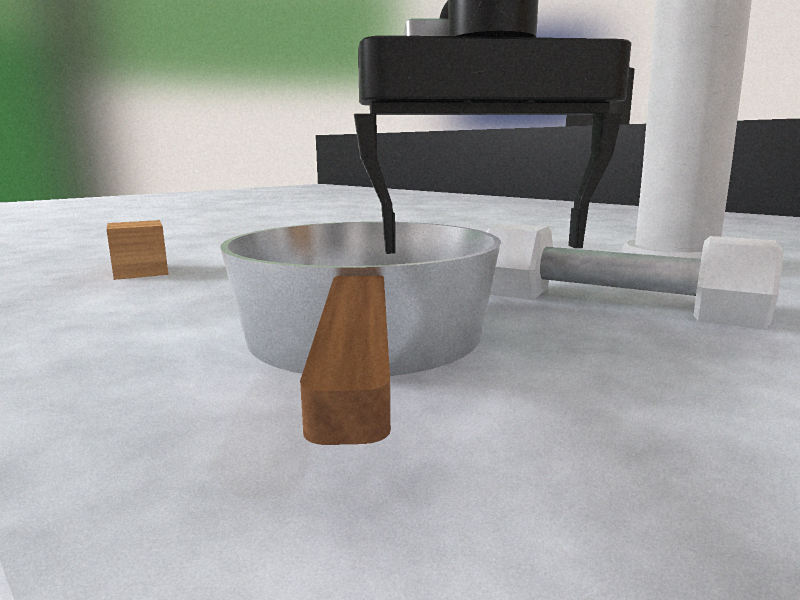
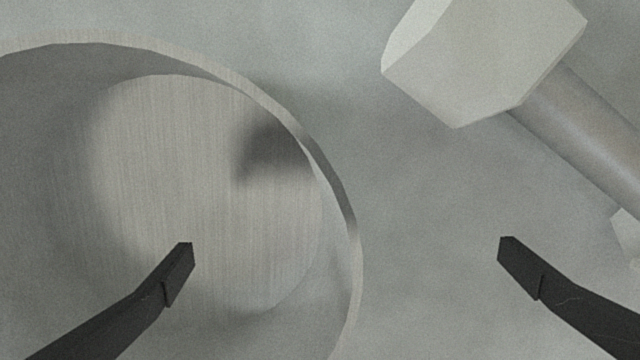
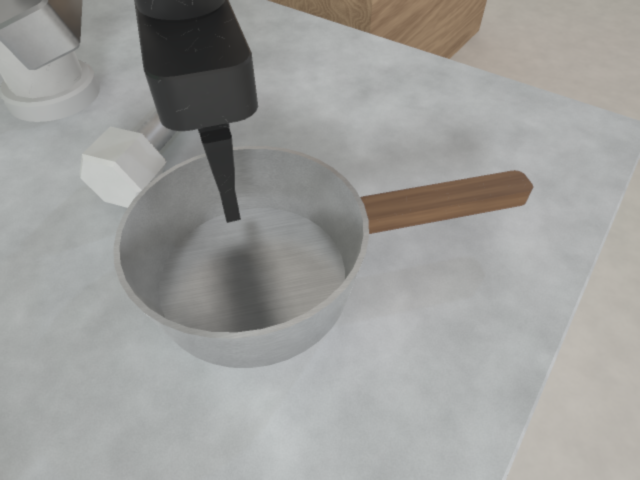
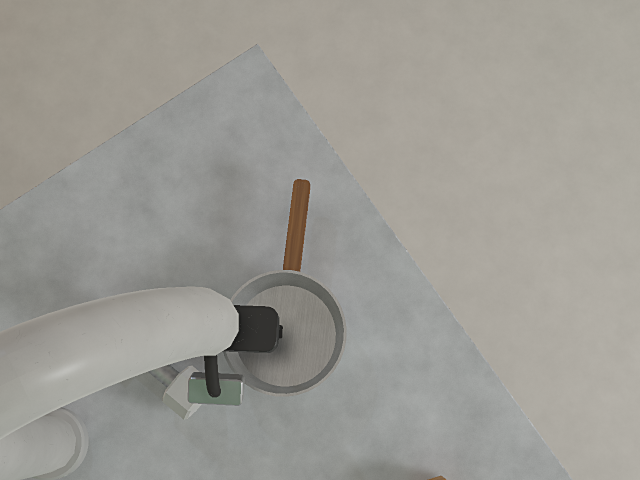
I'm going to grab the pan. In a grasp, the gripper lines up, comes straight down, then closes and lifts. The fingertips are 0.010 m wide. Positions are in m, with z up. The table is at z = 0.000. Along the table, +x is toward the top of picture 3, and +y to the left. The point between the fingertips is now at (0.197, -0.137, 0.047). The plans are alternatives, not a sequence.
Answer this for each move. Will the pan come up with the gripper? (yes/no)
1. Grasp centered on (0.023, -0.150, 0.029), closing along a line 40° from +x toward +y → no
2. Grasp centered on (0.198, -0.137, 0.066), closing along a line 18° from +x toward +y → no
